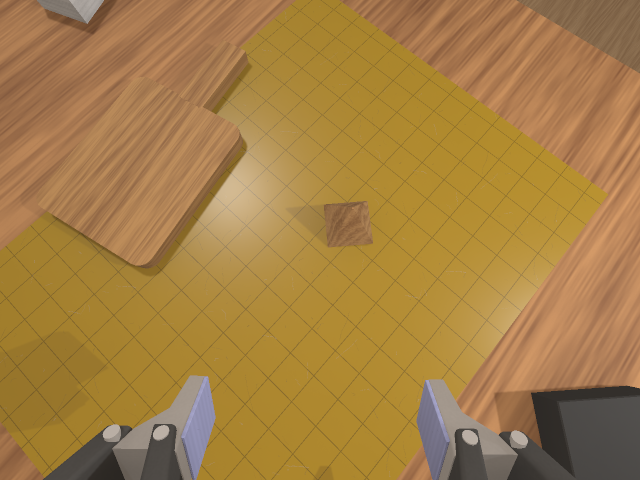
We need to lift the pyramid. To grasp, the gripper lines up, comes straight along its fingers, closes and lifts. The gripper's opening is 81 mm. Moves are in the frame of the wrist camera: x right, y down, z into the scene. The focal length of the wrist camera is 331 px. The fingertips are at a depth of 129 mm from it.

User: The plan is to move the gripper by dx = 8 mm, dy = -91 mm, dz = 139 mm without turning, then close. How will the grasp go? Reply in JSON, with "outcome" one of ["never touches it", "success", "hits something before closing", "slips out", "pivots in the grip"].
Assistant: {"outcome": "success"}

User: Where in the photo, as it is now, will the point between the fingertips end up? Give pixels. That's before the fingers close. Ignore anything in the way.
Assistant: [328, 203]

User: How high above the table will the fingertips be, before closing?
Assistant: 22 mm

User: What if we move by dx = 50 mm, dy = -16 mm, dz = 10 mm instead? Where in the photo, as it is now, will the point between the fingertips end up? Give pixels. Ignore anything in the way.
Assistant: [436, 350]

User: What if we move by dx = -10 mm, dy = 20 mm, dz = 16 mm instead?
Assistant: [294, 426]

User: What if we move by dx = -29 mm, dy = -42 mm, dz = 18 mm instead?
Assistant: [250, 285]

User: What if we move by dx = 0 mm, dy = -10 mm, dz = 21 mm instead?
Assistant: [316, 354]

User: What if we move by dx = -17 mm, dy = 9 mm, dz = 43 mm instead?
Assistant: [285, 376]

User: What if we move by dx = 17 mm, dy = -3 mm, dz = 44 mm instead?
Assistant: [350, 352]

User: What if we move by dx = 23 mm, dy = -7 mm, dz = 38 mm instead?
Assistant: [362, 349]
